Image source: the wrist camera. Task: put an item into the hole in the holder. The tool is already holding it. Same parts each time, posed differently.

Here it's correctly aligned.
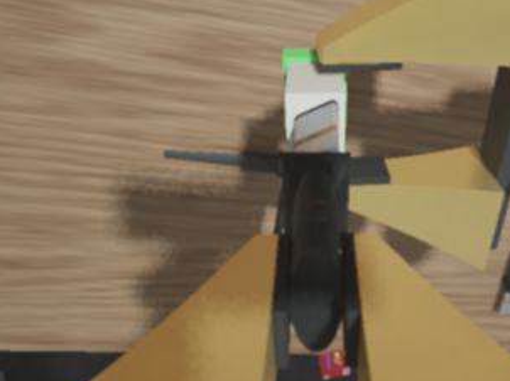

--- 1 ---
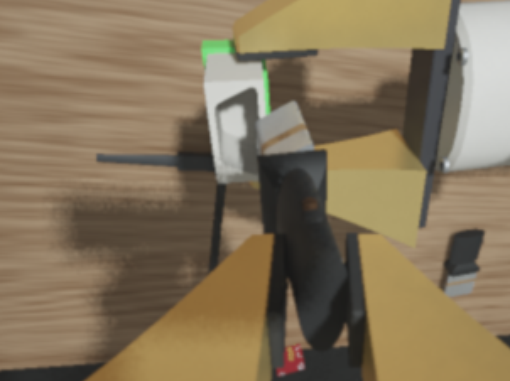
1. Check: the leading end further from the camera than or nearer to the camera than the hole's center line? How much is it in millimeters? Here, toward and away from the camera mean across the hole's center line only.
Further, 0.7 mm
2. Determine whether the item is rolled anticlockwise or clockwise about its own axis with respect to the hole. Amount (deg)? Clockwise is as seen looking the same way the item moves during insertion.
0.0°

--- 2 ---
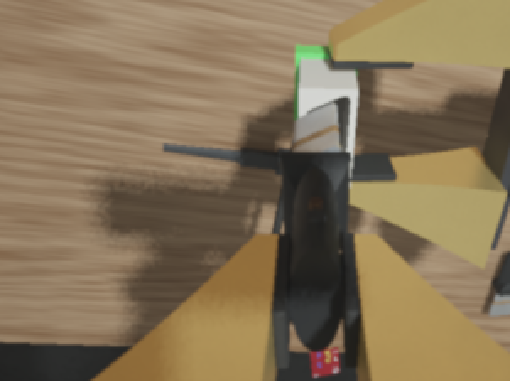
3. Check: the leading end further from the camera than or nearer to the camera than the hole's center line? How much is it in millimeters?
Nearer, 0.2 mm
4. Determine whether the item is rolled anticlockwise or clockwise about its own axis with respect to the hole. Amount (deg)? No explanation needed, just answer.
Anticlockwise, 2.0°
